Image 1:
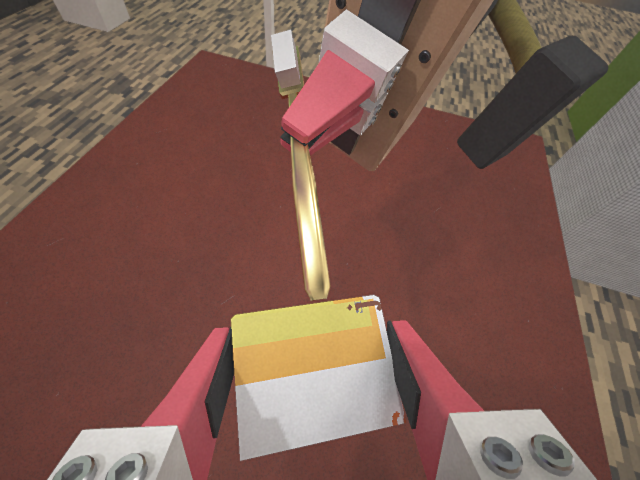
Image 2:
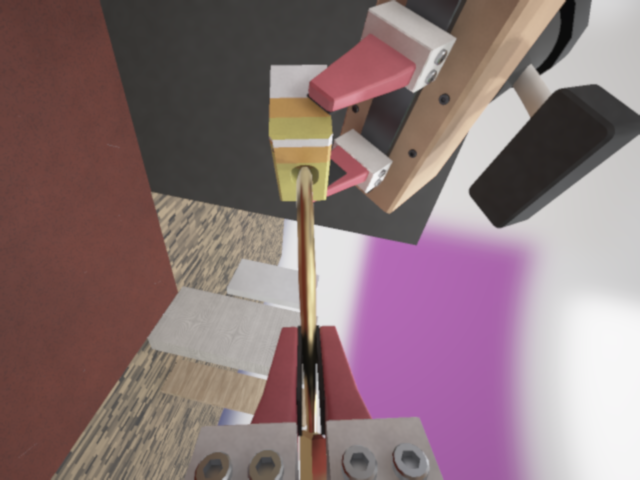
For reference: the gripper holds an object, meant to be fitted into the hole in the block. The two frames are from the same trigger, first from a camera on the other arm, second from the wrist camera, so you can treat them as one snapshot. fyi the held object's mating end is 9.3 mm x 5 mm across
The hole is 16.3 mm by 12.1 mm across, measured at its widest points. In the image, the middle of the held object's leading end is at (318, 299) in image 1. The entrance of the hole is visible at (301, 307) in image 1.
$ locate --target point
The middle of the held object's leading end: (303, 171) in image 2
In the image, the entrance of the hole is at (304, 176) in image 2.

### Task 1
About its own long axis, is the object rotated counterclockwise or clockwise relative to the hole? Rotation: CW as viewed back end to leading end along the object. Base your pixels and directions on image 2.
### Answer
Clockwise
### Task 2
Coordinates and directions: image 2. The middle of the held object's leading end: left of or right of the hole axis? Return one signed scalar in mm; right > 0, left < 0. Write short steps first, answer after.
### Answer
Leading end at (303, 171), hole at (304, 176)
Gap along the axis ≈ 1.9 mm
Pushed straight in, it lands at (303, 167)
Its miss has a component of 0.9 px left
Scale that way ≈ 2.38 px/mm
Offset = 0.9 / 2.38 = 0.4 mm
Answer: -0.4
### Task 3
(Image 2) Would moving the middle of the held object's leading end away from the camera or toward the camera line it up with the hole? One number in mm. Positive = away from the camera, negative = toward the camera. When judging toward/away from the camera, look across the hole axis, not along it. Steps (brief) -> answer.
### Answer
Image 2: leading end at (303, 171), hole at (304, 176)
Image 1: leading end at (318, 299), hole at (301, 307)
Let g be the gap along the axis, d the offset away from image 2's camera, and s the offset to the right in image 2
s ≈ -0.4 mm
In image 2 it looks -2.1 mm out along the axis: 0.83 g + 0.56 d = -2.1
In image 1 it looks 6.5 mm across the axis (right is positive): -0.99 d + 0.11 s = 6.5
Solving: g = 1.9 mm, d = -6.6 mm
Answer: 6.6
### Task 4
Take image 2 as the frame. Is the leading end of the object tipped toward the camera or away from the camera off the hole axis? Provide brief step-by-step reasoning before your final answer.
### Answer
Leading end at (303, 171)
50 mm back along its center line: (307, 292)
If it were straight, that would be at (307, 293)
The difference has a component of 0.9 px toward the camera
At about 0.63 px/mm, that's 0.9 / 0.63 = 1.4 mm
Its back end leans asin(1.4 / 50) = 2° that way, so its leading end points away from the camera
Answer: Away
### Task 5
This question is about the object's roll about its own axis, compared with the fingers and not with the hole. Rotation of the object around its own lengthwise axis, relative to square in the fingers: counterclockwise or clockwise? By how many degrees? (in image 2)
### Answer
18 degrees clockwise
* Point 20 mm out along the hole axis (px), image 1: (293, 251)
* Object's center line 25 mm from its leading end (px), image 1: (310, 232)
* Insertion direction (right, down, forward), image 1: [0.15, 0.94, -0.31]
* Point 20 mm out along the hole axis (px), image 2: (306, 218)
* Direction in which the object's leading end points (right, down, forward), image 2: [-0.04, -0.91, 0.42]
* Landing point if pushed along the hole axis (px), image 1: (319, 305)
